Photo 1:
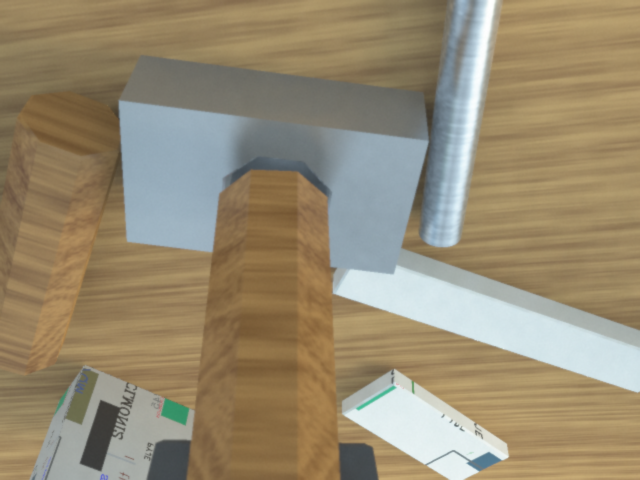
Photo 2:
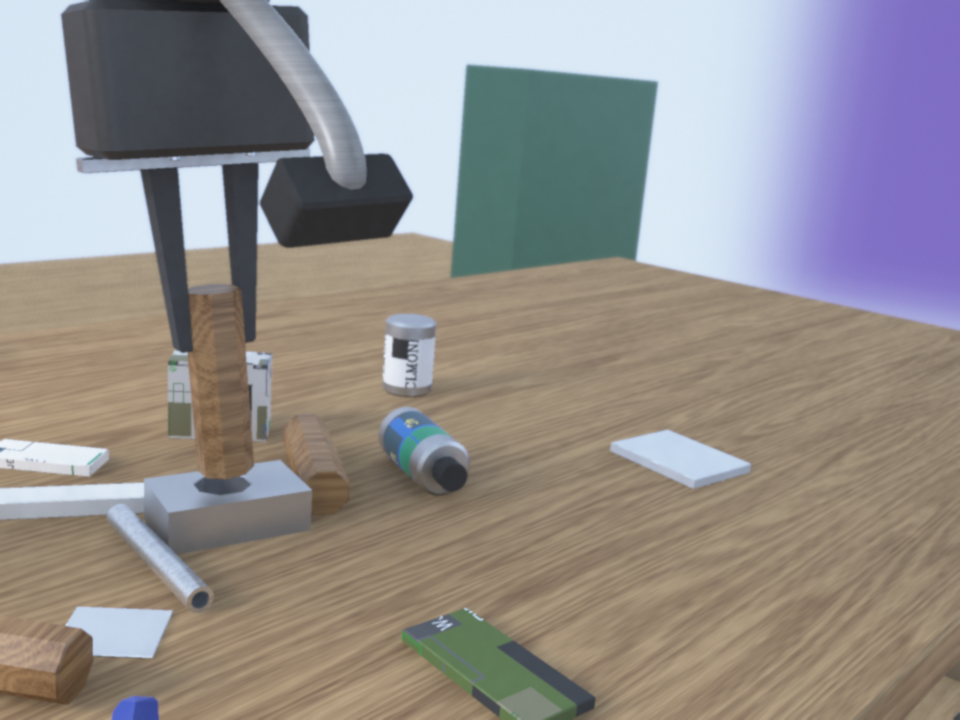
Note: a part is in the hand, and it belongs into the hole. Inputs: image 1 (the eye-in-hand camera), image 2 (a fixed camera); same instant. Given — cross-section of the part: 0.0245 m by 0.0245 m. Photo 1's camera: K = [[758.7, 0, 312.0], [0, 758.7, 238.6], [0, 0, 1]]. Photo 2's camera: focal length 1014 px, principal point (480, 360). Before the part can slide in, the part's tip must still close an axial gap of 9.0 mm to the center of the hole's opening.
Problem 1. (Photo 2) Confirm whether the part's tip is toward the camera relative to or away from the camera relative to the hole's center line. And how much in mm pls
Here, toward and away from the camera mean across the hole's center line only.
Toward, 4.6 mm
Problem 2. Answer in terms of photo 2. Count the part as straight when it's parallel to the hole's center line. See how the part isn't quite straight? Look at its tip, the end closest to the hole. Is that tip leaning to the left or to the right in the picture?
Right
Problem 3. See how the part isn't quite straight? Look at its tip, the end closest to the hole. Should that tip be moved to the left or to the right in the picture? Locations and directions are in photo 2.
Left
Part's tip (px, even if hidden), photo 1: (273, 210)
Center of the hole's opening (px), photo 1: (275, 202)
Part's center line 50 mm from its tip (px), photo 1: (266, 390)
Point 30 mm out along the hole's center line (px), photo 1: (262, 288)
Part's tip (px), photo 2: (226, 469)
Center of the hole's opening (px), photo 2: (222, 483)
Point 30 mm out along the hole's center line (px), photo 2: (223, 425)
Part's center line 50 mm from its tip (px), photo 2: (218, 370)
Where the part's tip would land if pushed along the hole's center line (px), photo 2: (226, 487)
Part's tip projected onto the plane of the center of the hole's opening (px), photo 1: (276, 186)
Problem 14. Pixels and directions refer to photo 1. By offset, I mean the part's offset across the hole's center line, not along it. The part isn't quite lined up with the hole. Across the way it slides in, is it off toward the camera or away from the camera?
toward
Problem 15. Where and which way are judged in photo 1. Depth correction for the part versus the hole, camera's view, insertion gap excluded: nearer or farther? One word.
farther
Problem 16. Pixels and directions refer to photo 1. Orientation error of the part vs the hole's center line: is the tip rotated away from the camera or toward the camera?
Toward
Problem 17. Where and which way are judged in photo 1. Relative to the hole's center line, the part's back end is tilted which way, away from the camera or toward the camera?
Away
